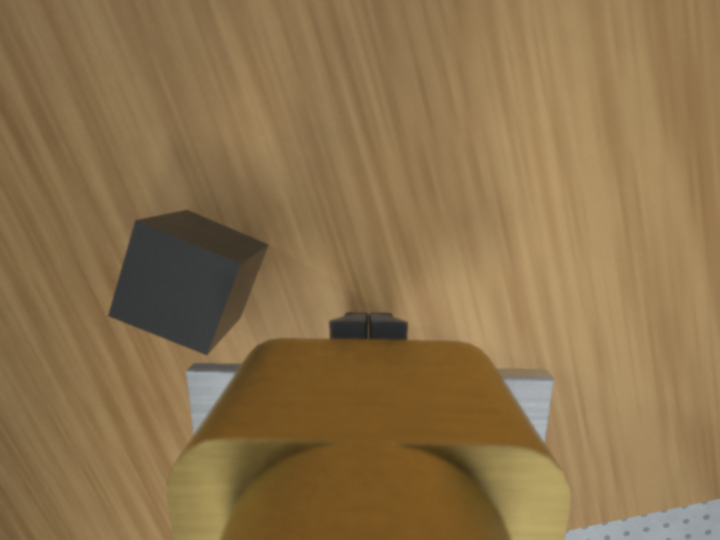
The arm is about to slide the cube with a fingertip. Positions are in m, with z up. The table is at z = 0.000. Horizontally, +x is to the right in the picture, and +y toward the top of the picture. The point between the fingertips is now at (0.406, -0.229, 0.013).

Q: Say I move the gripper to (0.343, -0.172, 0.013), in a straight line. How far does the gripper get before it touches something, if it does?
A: About 0.045 m
